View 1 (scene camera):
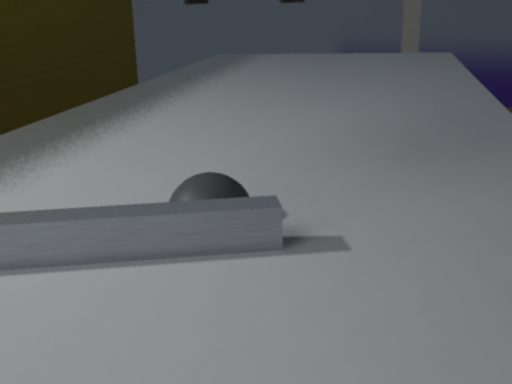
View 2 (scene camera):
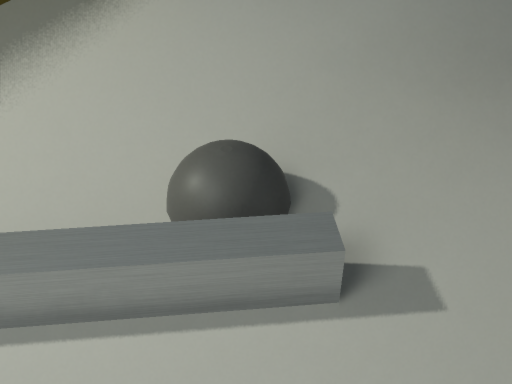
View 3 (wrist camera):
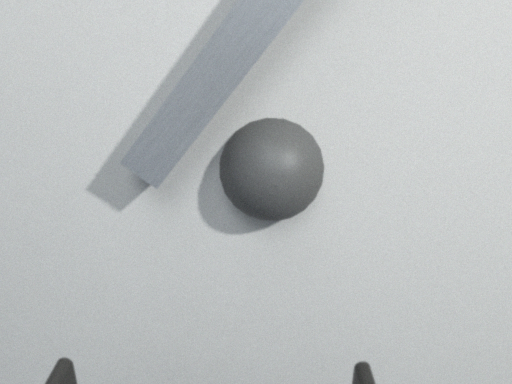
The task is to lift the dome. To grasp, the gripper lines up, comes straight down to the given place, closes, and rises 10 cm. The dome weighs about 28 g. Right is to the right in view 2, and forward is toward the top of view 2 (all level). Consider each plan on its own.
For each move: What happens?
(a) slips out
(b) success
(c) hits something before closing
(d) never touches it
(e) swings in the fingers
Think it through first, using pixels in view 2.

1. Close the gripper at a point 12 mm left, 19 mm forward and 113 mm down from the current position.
Open fingertips: (202, 124) and (315, 186)
Their height above the table: 17 mm
Way in: clear.
The fingers overlap it by 9 mm from their tips.
They meet a corner or a slope.
That's too steep for friction to hold.
Answer: a

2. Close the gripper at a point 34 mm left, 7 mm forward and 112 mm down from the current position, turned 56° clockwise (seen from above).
Open fingertips: (175, 215) and (225, 123)
Their height above the table: 19 mm
Way in: clear.
The fingers overlap it by 9 mm from their tips.
They meet a corner or a slope.
That's too steep for friction to hold.
Answer: a
